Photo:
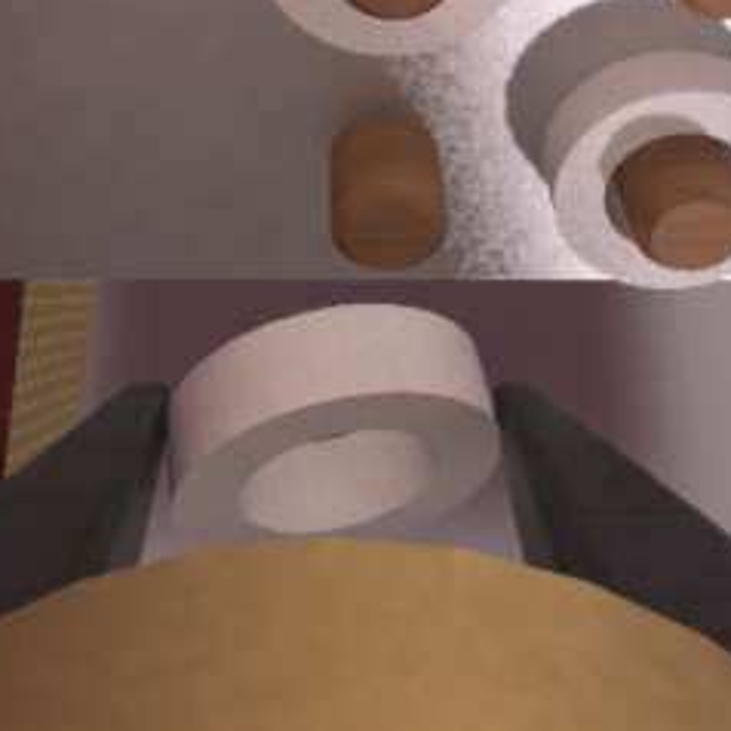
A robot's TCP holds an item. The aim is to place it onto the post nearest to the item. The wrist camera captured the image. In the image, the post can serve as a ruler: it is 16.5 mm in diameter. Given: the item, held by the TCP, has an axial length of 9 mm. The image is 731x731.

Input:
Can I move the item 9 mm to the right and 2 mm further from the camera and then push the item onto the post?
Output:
Not yet. Swing the item's back end 10° to the left and 12° nearer to the camera, pivoting on its leading end. Then make that move, and slide it straight on.
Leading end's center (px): (324, 394)
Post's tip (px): (389, 237)
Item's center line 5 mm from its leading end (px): (332, 440)
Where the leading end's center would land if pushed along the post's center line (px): (325, 225)
